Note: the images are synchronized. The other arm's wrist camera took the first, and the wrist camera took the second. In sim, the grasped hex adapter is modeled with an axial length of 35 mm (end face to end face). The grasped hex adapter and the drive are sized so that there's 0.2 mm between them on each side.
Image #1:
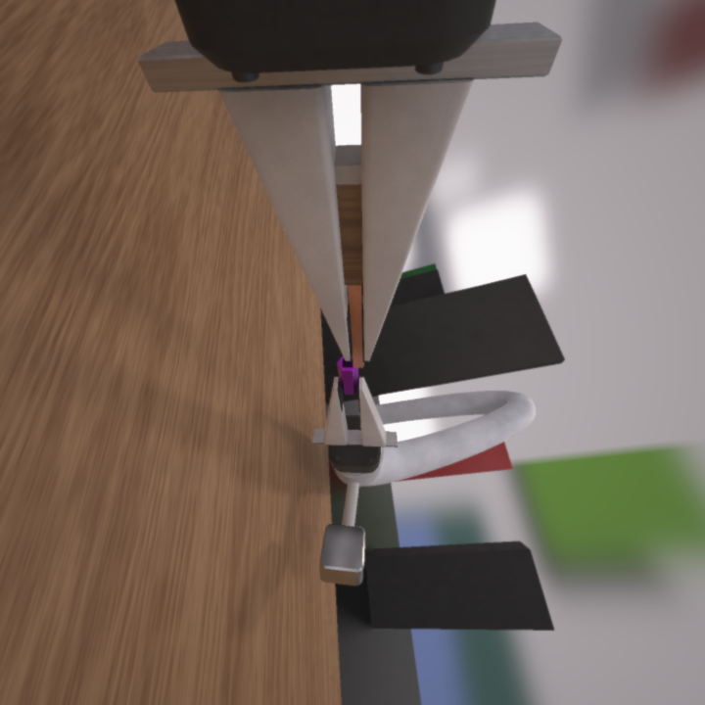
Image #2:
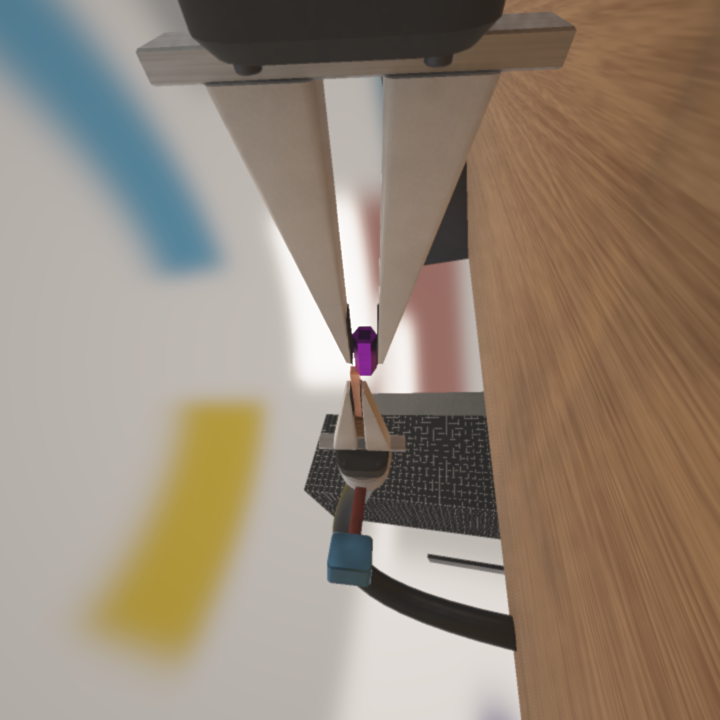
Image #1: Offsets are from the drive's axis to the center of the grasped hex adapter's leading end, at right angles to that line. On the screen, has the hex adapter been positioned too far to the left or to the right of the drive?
It has been positioned too far to the left.
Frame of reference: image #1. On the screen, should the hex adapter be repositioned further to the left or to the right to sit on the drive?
It should be repositioned further to the right.
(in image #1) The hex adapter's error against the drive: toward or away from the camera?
Away
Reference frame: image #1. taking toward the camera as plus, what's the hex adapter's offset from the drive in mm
-1.7 mm
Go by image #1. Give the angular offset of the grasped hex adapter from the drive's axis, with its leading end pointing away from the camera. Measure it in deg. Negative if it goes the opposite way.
0.0
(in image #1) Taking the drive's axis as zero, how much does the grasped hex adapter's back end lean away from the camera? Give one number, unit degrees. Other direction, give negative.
0.0
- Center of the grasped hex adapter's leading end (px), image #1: x=347, y=363
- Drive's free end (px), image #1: x=358, y=364
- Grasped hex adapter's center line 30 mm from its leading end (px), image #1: x=349, y=384
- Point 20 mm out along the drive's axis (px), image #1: x=359, y=379
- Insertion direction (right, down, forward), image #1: [-0.04, -0.56, -0.83]
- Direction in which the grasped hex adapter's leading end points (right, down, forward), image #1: [-0.04, -0.56, -0.83]
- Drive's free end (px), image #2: x=354, y=369
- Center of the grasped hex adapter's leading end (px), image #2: x=366, y=368
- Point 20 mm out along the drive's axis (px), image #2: x=352, y=351
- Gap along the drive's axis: 0.0001 m
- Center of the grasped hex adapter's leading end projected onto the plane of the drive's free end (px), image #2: x=366, y=368
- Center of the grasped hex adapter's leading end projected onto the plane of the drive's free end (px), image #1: x=347, y=362
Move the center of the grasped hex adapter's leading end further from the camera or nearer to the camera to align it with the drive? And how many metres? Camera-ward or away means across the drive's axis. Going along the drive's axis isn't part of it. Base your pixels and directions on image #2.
Nearer, 0.0001 m
